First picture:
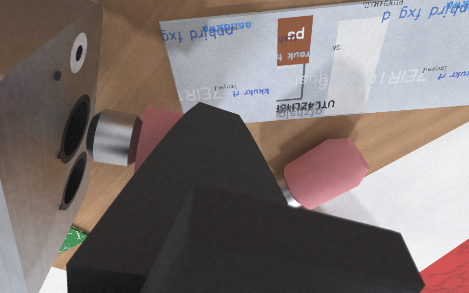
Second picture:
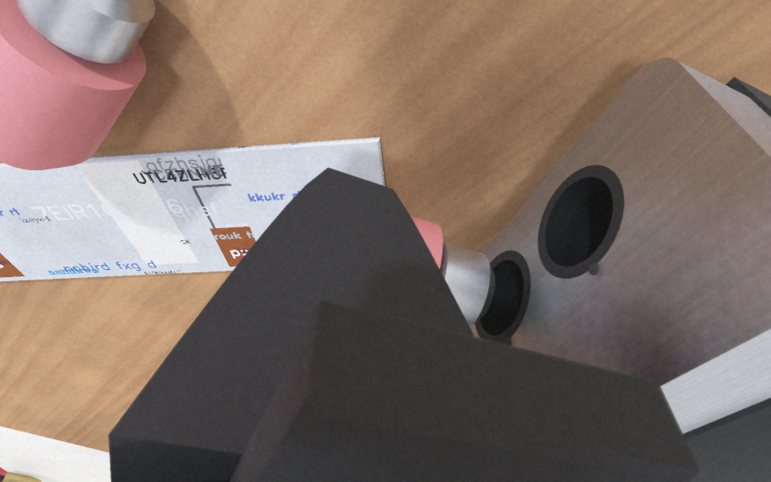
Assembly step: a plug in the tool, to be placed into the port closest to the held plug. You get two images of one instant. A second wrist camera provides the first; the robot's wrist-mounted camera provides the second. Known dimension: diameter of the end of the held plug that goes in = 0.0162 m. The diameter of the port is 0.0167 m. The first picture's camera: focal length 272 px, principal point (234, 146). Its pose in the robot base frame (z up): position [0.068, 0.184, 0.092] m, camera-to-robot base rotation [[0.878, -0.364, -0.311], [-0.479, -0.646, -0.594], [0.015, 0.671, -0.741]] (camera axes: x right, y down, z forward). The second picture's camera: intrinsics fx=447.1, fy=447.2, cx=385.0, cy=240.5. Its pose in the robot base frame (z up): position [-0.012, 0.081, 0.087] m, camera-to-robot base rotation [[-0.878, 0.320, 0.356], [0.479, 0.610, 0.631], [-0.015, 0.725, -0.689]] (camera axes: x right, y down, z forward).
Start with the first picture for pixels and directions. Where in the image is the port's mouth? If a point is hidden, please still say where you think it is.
(76, 128)
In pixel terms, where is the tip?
(92, 133)
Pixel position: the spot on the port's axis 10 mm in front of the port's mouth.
(112, 138)
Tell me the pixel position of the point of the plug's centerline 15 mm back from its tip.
(144, 142)
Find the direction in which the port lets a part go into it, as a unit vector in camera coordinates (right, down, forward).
[-0.92, -0.27, -0.27]
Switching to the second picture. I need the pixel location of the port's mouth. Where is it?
(499, 297)
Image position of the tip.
(482, 293)
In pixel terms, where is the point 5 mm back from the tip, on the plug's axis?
(460, 287)
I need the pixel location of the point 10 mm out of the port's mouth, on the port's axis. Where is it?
(459, 285)
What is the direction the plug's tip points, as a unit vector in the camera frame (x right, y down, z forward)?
[0.95, 0.27, 0.17]
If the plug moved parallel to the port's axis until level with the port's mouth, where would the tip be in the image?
(500, 298)
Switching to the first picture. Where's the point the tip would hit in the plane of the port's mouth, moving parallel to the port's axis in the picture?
(76, 129)
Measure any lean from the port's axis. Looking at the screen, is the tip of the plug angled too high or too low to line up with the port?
Too low
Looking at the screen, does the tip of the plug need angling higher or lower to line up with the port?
Higher
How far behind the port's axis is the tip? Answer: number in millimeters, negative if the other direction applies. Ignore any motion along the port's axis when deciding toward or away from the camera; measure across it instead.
-0.1
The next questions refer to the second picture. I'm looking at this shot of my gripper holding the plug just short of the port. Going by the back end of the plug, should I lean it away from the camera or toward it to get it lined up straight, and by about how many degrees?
Toward the camera, 6°
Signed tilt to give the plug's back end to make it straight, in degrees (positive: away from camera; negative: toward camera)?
-6°
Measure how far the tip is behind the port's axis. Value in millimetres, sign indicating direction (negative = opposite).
-0.1
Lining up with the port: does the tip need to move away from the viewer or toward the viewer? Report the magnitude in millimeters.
Away, 0.1 mm
